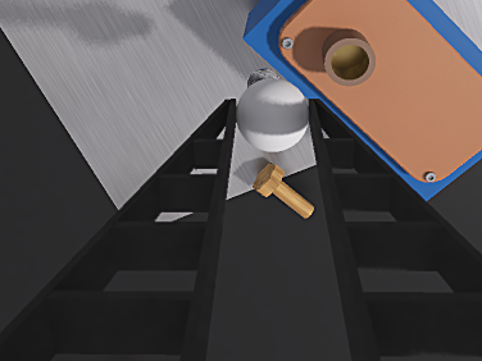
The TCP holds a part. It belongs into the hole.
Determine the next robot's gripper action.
Tilt the part's back end 8° left, pivoting on its leading end. Move the part 31.1 mm right and 0.9 mm to the near side. Then push it straight in.
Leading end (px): (263, 83)
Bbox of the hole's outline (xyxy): [331, 44, 369, 80]
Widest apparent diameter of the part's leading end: 33 px
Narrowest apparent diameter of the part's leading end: 30 px
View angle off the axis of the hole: 20°
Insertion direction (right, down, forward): [0.04, -0.31, 0.95]
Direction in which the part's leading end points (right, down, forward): [-0.09, -0.32, 0.94]
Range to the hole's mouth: 18.0 cm
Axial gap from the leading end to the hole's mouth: 4.8 mm
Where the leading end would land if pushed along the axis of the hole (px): (263, 78)
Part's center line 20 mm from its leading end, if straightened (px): (261, 106)
